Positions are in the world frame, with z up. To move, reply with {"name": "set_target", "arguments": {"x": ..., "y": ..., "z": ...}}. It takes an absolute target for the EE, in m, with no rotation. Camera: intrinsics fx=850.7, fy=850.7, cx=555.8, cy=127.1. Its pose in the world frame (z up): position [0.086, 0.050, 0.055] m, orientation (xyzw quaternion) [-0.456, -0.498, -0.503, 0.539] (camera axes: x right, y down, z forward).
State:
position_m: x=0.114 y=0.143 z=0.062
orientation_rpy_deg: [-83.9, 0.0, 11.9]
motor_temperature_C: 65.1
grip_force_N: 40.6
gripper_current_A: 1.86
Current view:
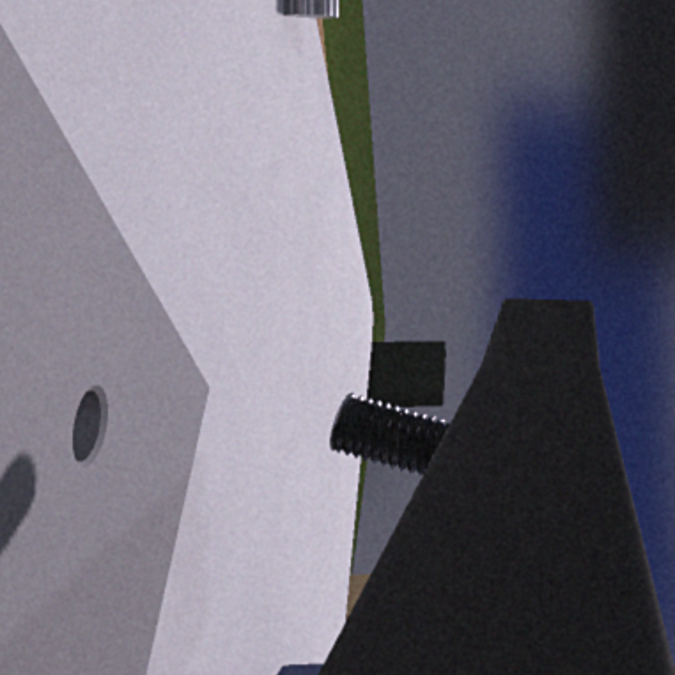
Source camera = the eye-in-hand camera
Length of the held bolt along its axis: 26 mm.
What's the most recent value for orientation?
[-83.9, 0.0, 11.9]
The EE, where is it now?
x=0.114 y=0.143 z=0.062
